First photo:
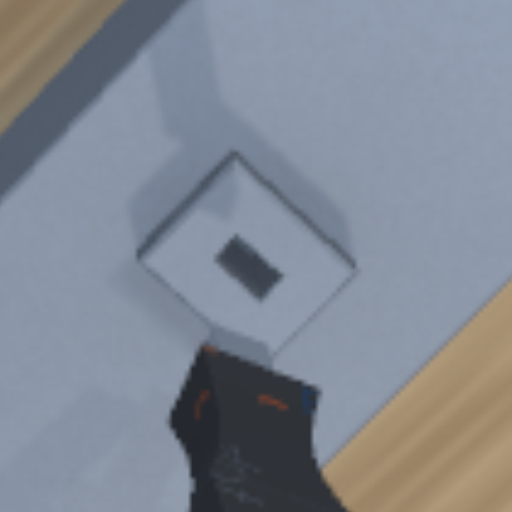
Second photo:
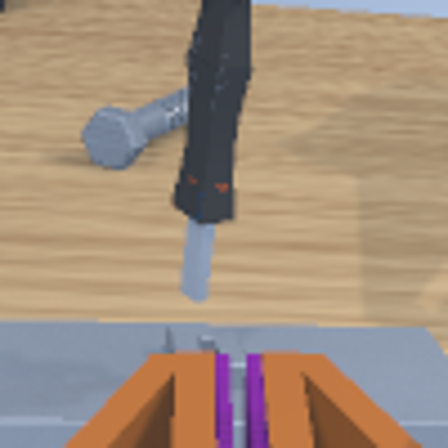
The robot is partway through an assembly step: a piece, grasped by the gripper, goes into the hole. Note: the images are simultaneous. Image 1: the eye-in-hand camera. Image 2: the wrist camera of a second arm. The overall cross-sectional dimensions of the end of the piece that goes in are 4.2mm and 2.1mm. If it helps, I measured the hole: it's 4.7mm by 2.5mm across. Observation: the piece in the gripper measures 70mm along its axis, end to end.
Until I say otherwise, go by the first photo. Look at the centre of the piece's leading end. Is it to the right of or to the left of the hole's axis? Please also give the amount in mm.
Left, 1.7 mm
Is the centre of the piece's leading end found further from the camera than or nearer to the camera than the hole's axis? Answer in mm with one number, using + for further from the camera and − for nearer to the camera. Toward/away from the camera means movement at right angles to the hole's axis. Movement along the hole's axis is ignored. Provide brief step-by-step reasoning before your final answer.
The first photo: leading end at [235, 346], hole at [248, 268]
The second photo: leading end at [193, 296], hole at [207, 345]
Let g be the gap along the axis, d the offset away from the first photo's camera, and s the offset to the right in the first photo
s ≈ -1.7 mm
In the first photo it looks 5.3 mm out along the axis: 0.26 g + 0.97 d + 0.02 s = 5.3
In the second photo it looks 6.9 mm out along the axis: 0.9 g - 0.38 d - 0.19 s = 6.9
Solving: g = 8.7 mm, d = 3.2 mm
Final answer: +3.2
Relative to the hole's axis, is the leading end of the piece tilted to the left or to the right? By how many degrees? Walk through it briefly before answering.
Leading end at [235, 346]
30 mm back along its center line: [257, 497]
If it were straight, that would be at [253, 493]
The difference has a component of 3.5 px to the right
At about 16.97 px/mm, that's 3.5 / 16.97 = 0.2 mm
Its back end leans asin(0.2 / 30) = 0° that way
Final answer: 0 deg
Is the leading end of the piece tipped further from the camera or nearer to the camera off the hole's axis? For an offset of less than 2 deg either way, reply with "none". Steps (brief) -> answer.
Leading end at [235, 346]
30 mm back along its center line: [257, 497]
If it were straight, that would be at [253, 493]
The difference has a component of 4.6 px further from the camera
At about 15.9 px/mm, that's 4.6 / 15.9 = 0.3 mm
Its back end leans asin(0.3 / 30) = 1° that way, so its leading end points nearer to the camera
Final answer: none
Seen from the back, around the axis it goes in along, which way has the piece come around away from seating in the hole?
Counterclockwise
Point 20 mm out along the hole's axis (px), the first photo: [260, 346]
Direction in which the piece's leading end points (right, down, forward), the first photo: [-0.04, -0.31, 0.95]
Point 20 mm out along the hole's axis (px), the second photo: [222, 221]
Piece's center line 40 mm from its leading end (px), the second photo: [222, 32]
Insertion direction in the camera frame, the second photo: [-0.10, 0.94, 0.33]
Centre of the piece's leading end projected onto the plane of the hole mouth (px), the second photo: [187, 349]
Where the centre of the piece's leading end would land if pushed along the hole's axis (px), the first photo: [231, 313]
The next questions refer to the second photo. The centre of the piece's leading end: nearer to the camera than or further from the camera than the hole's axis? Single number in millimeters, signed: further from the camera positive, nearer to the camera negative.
-2.1
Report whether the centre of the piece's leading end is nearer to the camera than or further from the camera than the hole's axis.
Nearer
